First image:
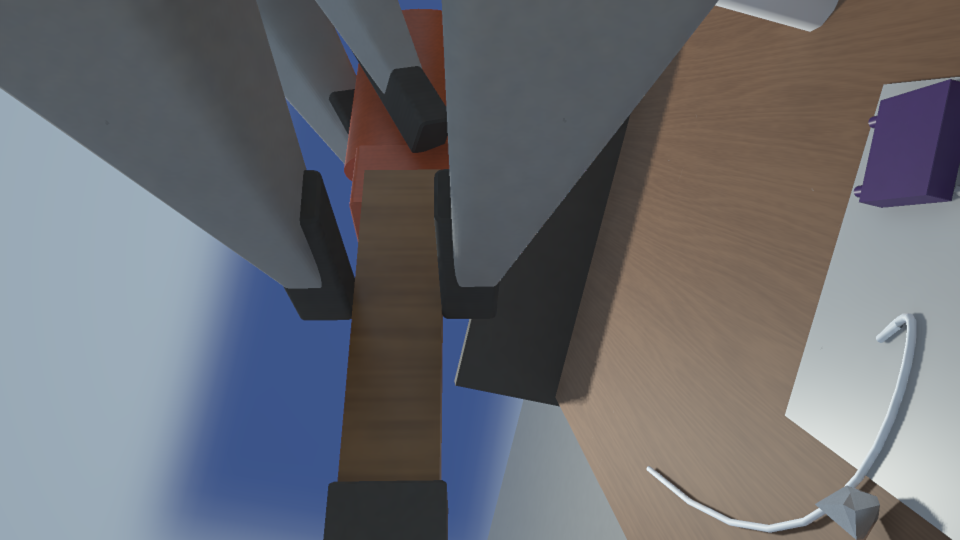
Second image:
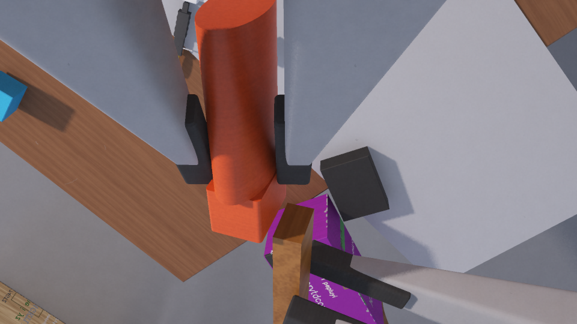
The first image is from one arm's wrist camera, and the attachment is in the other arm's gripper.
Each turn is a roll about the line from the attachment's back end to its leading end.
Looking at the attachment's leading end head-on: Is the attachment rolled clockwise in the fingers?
no
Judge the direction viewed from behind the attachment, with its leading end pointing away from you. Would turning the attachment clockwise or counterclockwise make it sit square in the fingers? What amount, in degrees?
counterclockwise, 19°
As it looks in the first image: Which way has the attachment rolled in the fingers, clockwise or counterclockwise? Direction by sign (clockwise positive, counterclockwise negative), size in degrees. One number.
-19
